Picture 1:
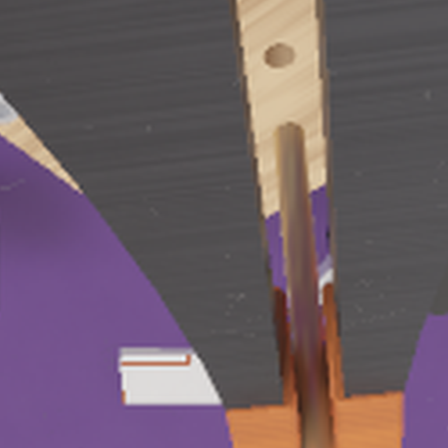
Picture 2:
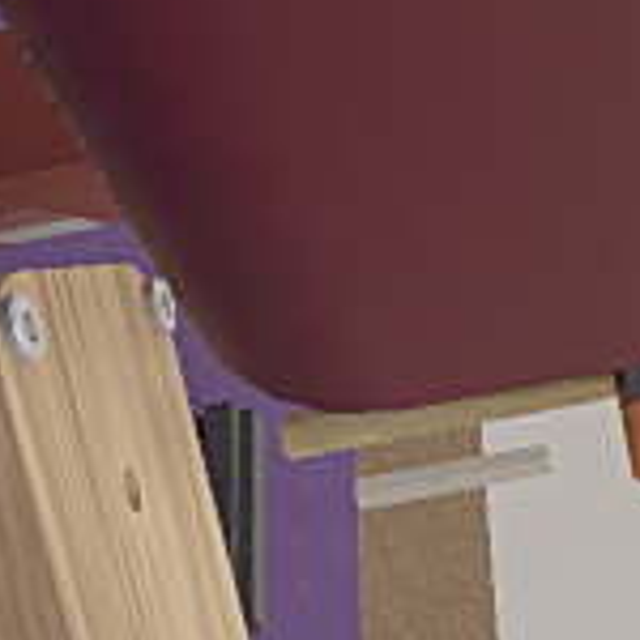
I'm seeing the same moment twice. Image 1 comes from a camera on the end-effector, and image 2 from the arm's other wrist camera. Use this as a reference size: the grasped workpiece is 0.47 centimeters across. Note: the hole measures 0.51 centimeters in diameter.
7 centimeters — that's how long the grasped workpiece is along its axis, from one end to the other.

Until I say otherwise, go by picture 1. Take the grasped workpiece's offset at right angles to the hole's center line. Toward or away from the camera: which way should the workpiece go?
Away from the camera
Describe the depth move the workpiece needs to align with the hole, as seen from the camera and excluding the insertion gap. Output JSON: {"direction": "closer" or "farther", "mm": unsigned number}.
{"direction": "farther", "mm": 3}
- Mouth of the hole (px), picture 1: [279, 56]
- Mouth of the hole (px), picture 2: [132, 489]
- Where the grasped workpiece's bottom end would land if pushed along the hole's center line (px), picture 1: [282, 39]
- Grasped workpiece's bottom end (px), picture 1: [288, 133]
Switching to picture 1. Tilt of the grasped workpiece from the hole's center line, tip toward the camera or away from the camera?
Toward
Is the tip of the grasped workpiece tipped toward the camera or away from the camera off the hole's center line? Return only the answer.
Toward
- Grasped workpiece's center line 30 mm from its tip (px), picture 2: [557, 386]
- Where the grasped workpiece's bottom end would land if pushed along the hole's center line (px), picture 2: [120, 470]
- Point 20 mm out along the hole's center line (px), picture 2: [306, 455]
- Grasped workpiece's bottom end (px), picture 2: [285, 438]
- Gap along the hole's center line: 19 mm
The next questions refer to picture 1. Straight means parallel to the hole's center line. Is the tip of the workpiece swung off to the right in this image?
No.
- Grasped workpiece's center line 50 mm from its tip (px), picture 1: [316, 427]
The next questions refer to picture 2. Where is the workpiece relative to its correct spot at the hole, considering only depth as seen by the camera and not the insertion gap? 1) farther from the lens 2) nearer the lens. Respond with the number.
2
